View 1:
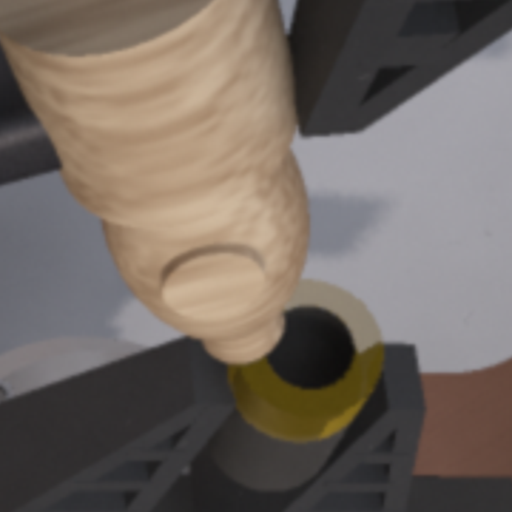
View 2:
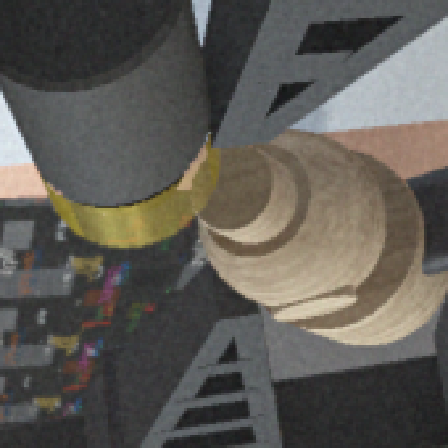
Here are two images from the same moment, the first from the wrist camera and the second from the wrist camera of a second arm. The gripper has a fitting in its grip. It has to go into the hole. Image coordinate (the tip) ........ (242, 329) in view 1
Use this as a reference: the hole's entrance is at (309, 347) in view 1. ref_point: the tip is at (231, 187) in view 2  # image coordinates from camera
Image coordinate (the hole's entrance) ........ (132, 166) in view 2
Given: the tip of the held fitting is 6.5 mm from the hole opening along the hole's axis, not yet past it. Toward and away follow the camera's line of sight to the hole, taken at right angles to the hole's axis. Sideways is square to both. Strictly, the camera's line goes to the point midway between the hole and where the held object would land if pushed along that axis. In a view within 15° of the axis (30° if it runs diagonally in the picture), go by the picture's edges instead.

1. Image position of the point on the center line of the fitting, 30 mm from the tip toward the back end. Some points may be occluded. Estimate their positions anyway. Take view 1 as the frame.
(169, 108)
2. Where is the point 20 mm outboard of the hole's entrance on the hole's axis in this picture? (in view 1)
(357, 251)
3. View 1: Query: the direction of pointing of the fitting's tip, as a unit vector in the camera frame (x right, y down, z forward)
[0.30, 0.41, 0.86]
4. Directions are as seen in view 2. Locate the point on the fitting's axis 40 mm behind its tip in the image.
(357, 257)
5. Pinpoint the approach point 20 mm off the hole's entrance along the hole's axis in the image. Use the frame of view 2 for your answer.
(164, 266)
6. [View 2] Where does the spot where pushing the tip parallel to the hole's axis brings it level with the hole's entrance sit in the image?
(224, 150)
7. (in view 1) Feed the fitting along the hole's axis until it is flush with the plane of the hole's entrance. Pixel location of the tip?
(232, 356)
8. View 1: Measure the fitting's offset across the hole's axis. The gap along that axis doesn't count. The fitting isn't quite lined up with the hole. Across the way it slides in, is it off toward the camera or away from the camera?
toward
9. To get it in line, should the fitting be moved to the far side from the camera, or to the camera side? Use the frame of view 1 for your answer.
To the far side from the camera, 4.0 mm.
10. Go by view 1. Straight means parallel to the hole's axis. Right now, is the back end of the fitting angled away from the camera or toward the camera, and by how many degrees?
Away from the camera, 2 degrees
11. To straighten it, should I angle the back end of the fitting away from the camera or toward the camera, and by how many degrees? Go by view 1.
Toward the camera, 2 degrees
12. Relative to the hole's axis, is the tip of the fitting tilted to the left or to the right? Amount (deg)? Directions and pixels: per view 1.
Right, 21 degrees
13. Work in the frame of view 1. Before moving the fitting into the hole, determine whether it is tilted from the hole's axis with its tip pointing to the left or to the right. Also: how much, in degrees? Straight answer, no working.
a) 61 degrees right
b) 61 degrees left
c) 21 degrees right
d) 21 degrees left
c
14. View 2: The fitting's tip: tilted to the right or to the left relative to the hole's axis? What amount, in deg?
Left, 19 degrees
